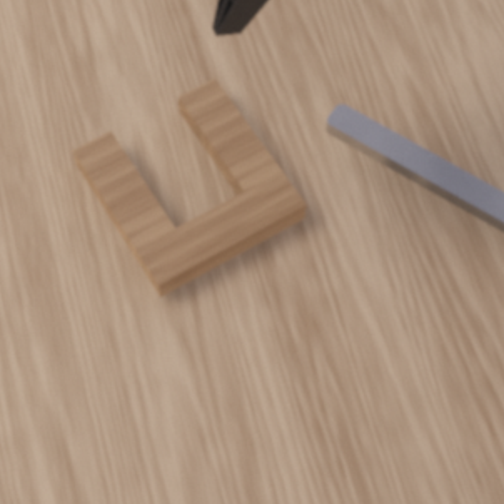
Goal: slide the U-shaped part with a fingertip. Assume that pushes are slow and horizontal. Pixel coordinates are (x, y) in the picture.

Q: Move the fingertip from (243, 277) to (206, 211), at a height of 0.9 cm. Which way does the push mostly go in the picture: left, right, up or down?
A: up

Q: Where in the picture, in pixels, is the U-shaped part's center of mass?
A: (194, 193)

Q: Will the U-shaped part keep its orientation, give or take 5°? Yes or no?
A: Yes
